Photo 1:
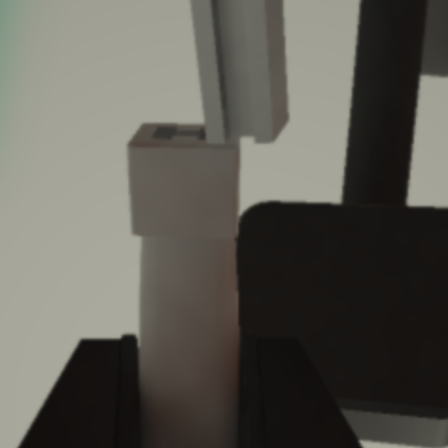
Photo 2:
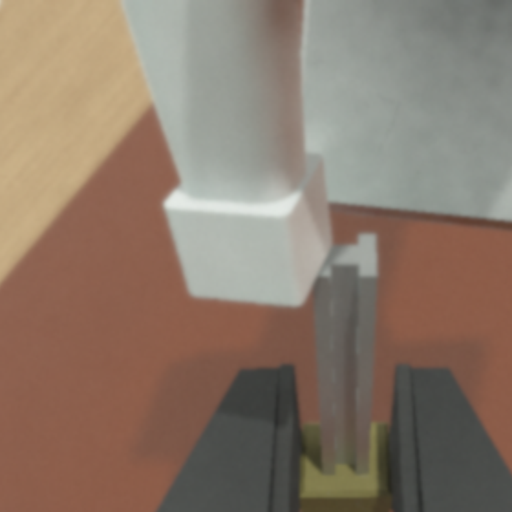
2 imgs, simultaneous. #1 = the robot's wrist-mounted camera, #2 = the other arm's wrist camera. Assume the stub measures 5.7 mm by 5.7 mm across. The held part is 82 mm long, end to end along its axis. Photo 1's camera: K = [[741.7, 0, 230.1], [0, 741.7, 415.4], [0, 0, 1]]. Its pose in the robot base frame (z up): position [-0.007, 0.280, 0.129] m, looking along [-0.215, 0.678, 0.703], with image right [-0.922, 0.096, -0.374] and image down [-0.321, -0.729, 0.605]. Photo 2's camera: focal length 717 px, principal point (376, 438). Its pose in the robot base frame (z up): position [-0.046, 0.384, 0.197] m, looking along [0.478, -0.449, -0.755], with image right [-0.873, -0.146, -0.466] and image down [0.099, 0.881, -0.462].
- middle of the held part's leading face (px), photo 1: (186, 133)
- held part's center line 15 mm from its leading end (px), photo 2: (228, 87)
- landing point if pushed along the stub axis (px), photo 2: (265, 279)
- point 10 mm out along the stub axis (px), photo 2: (344, 154)
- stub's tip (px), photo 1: (248, 131)
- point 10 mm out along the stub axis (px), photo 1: (257, 241)
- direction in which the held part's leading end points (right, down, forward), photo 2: [0.05, 0.68, 0.73]
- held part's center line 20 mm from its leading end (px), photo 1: (189, 331)

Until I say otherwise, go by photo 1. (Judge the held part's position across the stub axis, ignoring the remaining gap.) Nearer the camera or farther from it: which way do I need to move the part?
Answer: Nearer the camera.

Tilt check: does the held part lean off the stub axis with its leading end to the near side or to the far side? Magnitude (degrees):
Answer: 6° to the far side

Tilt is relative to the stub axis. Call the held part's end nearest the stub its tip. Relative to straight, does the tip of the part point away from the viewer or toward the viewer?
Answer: away

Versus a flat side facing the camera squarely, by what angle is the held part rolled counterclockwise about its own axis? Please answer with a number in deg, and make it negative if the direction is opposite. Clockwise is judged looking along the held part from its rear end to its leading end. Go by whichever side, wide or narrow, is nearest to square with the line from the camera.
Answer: 5
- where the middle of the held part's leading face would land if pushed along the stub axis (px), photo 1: (185, 120)

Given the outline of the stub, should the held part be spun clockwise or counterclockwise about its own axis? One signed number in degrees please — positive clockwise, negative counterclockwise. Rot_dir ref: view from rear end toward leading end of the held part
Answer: -15

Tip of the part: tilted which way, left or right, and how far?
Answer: 7° to the right

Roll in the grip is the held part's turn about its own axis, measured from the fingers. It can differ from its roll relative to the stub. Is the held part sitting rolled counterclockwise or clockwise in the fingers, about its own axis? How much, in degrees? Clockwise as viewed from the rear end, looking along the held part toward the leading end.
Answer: 5° counterclockwise
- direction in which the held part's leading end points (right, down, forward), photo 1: [0.02, -0.85, -0.52]
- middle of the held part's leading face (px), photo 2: (263, 269)
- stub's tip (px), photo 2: (344, 254)
